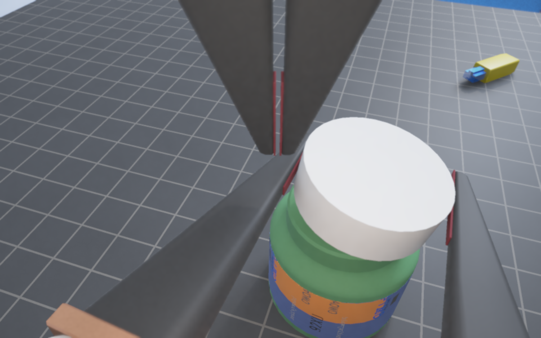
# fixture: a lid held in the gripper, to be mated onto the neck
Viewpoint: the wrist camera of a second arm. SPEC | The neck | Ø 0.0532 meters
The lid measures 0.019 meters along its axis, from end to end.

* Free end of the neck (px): (349, 205)
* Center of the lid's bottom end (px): (362, 198)
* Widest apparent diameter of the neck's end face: 123 px
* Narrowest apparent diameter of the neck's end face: 89 px
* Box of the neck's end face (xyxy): [289, 164, 411, 255]
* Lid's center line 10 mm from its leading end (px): (370, 182)
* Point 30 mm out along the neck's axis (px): (362, 151)
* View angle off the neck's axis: 42.8 degrees
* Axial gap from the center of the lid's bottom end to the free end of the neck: 0.008 m
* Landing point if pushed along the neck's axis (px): (358, 212)
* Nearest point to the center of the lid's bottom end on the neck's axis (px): (352, 191)
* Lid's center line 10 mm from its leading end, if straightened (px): (367, 181)
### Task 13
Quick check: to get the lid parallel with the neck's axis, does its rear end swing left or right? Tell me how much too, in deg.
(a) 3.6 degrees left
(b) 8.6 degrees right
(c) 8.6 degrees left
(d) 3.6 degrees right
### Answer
c
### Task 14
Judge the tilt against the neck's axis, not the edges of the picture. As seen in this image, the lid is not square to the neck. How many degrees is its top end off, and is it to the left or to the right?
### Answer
8.6 degrees, to the right
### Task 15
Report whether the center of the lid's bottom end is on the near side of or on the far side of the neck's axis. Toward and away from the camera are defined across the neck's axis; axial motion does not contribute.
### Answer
Near side
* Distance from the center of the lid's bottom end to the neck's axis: 0.005 m
